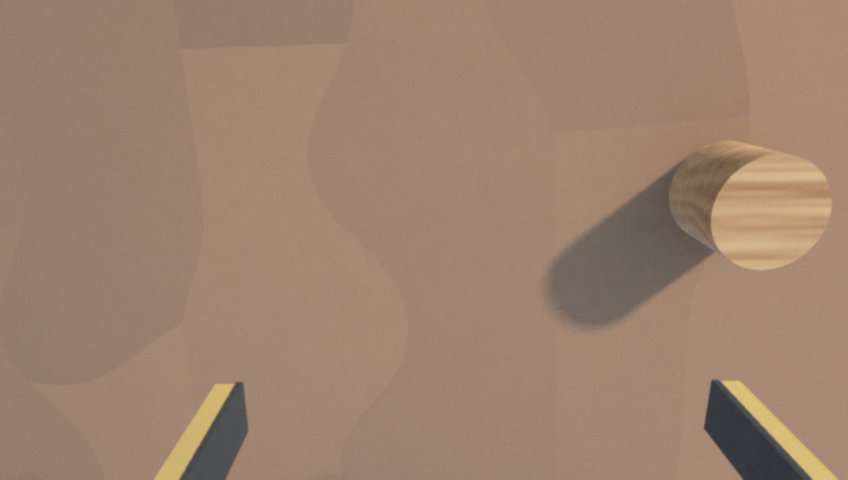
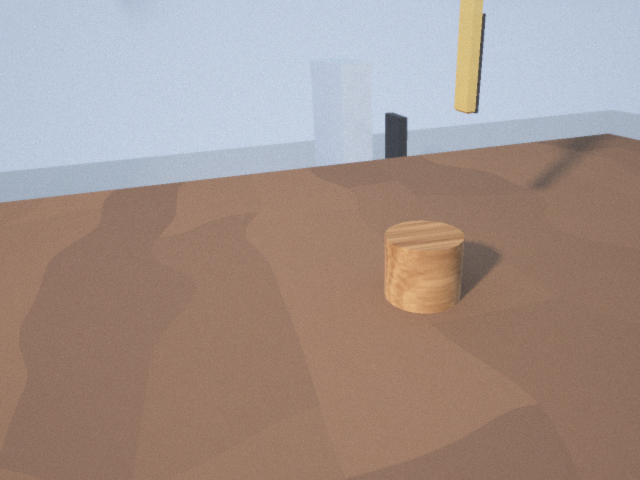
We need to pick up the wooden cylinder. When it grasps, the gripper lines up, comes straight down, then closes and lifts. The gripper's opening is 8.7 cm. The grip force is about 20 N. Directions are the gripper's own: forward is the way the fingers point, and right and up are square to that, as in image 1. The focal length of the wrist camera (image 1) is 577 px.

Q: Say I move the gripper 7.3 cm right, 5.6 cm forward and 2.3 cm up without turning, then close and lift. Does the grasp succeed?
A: Yes.
